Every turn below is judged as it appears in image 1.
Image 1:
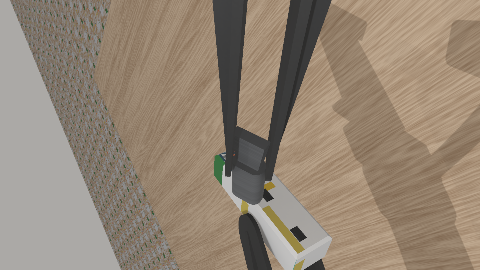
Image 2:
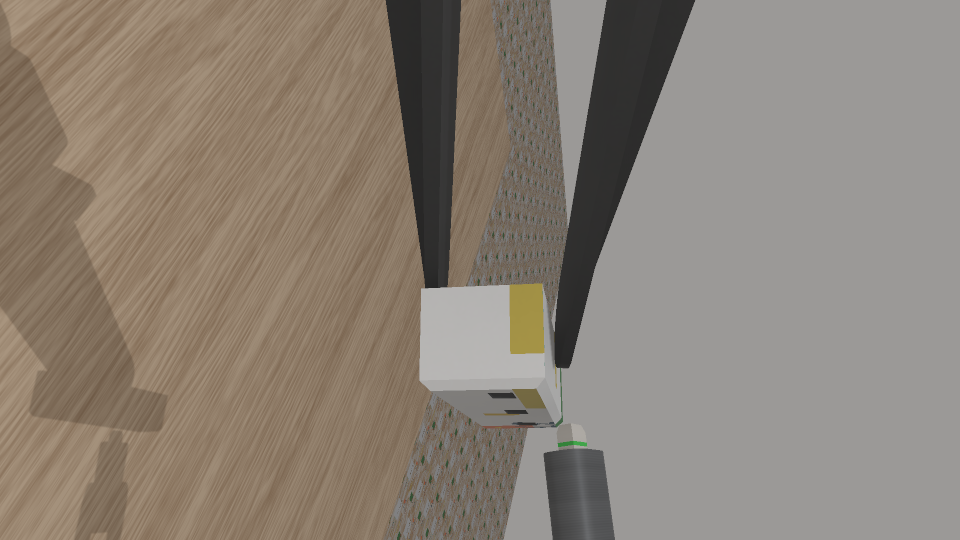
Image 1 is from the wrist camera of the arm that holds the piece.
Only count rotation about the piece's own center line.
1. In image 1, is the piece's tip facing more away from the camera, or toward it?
Away

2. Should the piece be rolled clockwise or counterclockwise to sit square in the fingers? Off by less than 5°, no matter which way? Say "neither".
Counterclockwise

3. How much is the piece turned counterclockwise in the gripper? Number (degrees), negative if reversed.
-28
